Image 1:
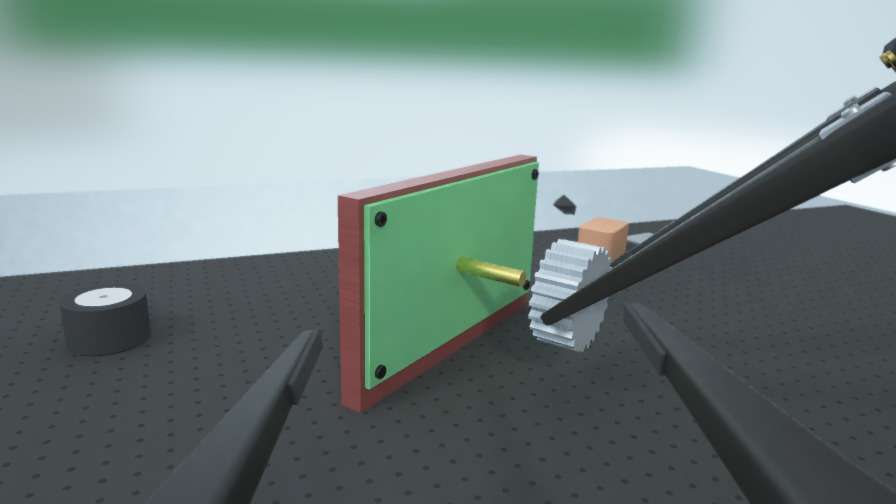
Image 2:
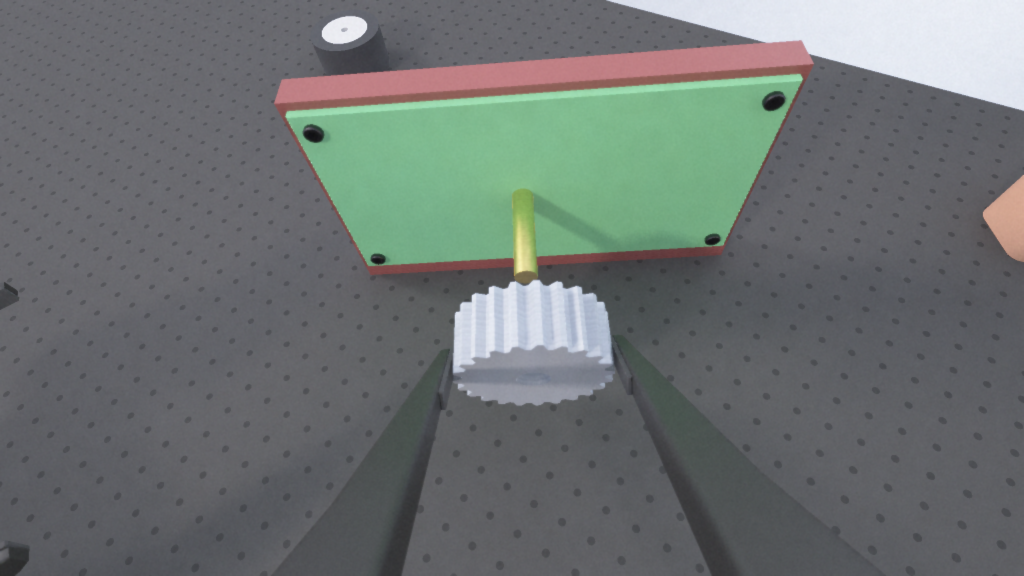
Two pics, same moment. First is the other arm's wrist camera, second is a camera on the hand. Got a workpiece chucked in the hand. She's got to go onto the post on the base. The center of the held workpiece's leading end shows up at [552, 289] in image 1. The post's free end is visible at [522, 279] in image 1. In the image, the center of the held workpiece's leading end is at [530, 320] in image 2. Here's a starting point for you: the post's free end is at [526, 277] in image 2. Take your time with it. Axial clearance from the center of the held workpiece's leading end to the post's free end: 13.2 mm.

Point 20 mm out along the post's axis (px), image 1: [567, 289]
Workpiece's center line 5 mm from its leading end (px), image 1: [563, 292]
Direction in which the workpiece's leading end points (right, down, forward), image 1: [-0.83, -0.19, 0.52]
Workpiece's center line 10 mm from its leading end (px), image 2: [532, 353]
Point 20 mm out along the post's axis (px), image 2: [528, 340]
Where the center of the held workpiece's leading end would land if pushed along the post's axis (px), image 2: [528, 280]
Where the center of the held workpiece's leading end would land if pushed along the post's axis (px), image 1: [523, 282]
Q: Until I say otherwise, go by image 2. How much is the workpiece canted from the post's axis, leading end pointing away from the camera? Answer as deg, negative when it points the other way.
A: 0
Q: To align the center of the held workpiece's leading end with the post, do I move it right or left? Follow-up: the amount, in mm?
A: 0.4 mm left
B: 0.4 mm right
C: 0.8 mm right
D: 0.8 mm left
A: D
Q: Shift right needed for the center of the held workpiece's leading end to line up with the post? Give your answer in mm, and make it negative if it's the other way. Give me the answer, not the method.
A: -0.8
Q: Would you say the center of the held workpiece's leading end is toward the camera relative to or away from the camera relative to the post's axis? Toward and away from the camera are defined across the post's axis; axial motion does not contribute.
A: Away
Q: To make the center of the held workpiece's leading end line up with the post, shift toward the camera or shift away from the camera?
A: Toward
